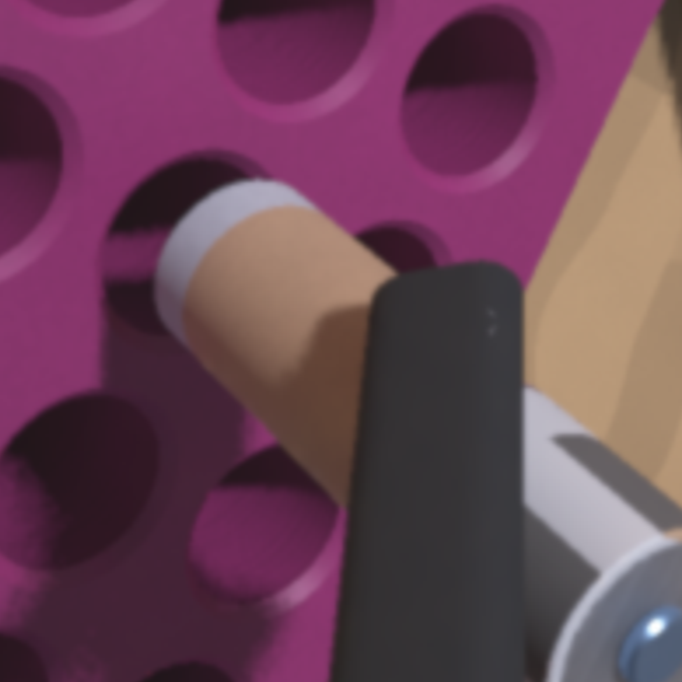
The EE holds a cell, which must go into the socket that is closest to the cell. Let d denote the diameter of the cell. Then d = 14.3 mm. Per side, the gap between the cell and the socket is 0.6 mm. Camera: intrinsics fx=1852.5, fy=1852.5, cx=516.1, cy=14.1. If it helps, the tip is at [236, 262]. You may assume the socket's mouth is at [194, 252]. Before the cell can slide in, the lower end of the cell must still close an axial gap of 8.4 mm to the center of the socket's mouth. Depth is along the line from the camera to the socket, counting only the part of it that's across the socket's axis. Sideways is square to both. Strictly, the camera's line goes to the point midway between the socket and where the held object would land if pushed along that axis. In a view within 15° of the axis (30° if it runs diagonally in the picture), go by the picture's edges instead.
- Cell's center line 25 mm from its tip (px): [413, 424]
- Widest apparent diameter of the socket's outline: 193 px
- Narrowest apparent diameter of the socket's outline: 150 px
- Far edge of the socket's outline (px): [253, 295]
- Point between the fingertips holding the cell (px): [486, 409]
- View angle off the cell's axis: 40.5°
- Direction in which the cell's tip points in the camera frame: [-0.59, -0.34, 0.73]
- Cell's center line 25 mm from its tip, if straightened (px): [424, 394]

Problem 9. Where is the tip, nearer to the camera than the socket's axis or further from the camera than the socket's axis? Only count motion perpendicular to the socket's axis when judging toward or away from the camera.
Nearer

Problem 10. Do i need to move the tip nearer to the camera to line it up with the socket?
No

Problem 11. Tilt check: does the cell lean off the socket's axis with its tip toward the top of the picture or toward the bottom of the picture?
Up
